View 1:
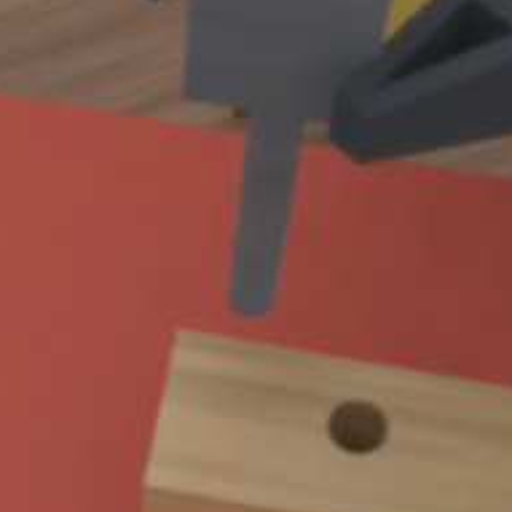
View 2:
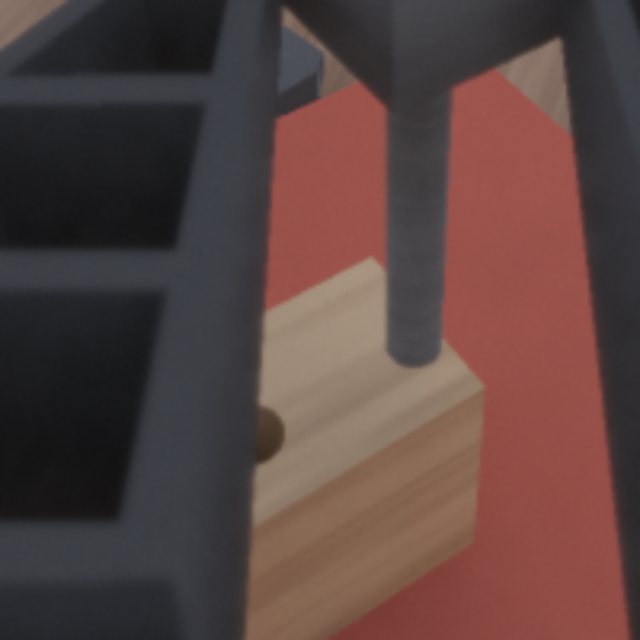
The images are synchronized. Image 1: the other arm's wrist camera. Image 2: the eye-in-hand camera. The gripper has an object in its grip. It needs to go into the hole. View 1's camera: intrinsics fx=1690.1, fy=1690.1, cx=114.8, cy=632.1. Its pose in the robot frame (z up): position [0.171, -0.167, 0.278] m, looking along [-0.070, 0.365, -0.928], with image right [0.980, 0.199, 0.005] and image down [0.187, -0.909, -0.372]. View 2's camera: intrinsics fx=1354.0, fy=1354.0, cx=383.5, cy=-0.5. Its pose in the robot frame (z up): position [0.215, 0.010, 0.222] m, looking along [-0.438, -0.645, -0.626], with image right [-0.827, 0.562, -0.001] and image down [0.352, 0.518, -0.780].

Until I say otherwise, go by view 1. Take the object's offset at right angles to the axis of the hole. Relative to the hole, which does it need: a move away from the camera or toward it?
toward

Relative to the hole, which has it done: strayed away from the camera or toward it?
away

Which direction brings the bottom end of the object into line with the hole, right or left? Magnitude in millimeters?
15.4 mm right

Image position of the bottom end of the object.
(251, 297)

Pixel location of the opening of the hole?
(357, 427)

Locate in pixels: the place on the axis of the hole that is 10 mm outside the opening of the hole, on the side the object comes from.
(370, 384)

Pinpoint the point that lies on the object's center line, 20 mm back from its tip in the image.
(266, 190)

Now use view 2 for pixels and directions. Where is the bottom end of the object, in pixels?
(413, 344)

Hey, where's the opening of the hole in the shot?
(249, 435)

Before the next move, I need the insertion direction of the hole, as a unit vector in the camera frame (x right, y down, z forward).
[0.00, 0.78, 0.63]

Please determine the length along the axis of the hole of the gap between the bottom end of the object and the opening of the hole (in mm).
11.9

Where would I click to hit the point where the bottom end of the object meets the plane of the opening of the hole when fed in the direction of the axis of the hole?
(412, 415)

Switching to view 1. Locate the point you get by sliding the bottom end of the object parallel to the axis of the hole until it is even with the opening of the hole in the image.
(243, 351)

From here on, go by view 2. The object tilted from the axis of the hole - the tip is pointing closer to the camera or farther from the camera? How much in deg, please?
0°

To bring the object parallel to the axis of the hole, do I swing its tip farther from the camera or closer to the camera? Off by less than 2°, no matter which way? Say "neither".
neither
